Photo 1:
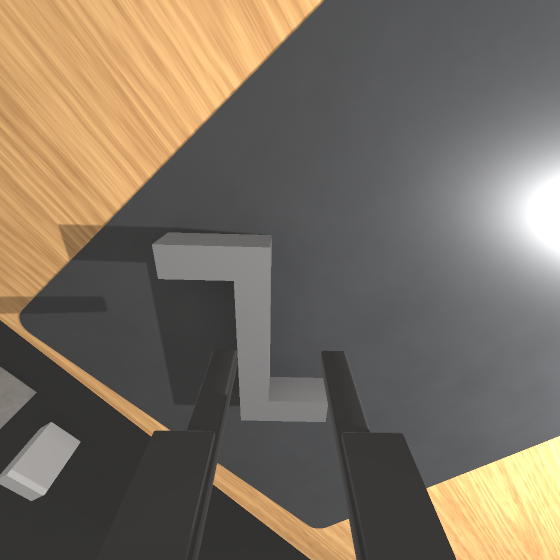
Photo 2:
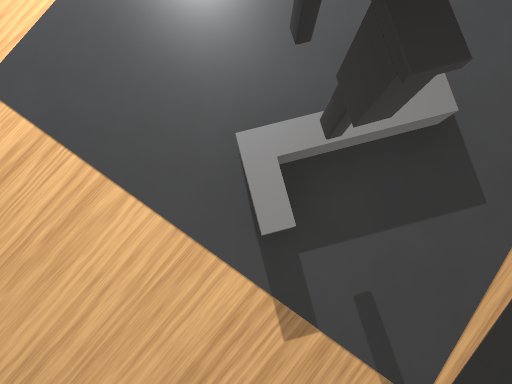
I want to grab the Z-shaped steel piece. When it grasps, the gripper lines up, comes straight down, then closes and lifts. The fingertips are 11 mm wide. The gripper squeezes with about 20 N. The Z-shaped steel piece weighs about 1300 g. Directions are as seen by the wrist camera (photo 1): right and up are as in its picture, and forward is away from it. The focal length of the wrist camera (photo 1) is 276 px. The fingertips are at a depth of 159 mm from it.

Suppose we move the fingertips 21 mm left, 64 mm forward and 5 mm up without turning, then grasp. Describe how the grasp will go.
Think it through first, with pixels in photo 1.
Open fingertips: (223, 328) and (283, 328)
Their height above the table: 5 mm
Way in: clear.
The fingers overlap it by 22 mm from their tips.
Width at the pads: 23 mm
Once gripped, the pads press on it head-on.
Weight: about 1300 g
Center of mass: (254, 336), 2 mm horizontally from the middle of where it's gripped
The pads can hold that.
Answer: It's held firmly, and lifts cleanly.
